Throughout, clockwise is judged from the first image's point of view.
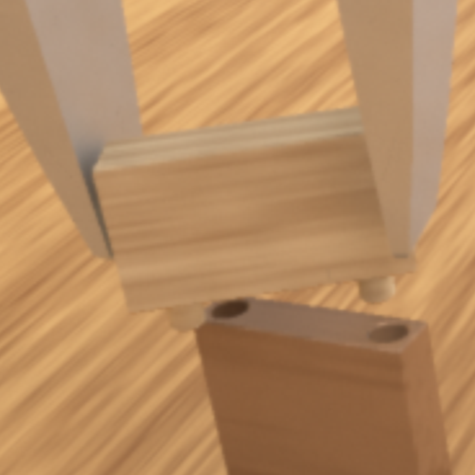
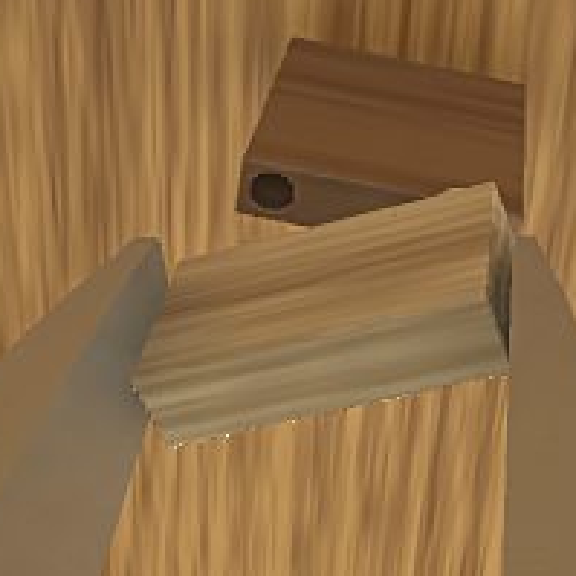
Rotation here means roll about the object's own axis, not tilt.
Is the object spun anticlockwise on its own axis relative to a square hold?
Yes
